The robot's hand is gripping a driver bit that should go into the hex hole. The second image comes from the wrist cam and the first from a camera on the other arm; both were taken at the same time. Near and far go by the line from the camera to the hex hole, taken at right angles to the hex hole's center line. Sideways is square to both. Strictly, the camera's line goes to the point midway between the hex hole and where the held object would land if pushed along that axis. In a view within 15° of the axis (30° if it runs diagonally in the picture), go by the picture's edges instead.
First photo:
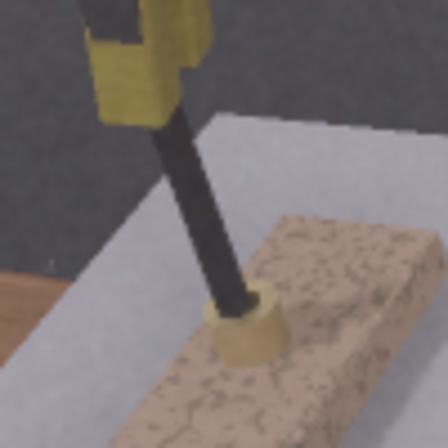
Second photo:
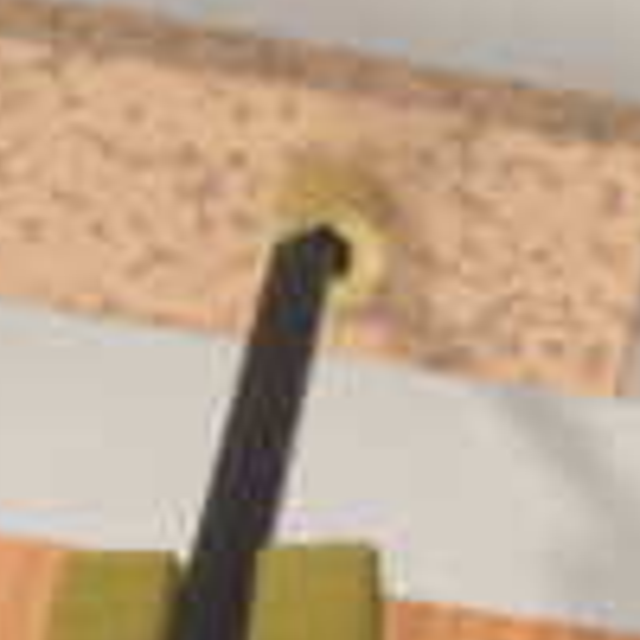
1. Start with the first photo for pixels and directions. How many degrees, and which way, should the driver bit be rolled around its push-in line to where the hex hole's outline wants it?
10.7° clockwise.

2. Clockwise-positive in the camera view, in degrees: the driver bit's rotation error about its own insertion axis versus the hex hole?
-10.7°

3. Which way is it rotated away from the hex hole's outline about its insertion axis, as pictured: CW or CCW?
CCW

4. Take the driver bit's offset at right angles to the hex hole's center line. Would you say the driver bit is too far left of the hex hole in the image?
Yes

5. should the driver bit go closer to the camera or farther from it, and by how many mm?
farther from the camera, 0.9 mm

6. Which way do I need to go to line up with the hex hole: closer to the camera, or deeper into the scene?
Deeper into the scene.
